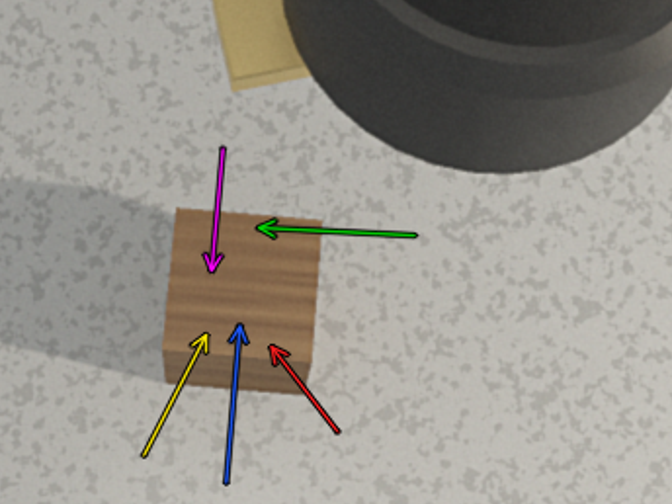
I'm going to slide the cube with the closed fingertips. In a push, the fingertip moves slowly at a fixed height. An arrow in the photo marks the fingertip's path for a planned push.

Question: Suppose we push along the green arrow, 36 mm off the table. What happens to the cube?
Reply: It slides, and turns counterclockwise by about 40° (seen from above).
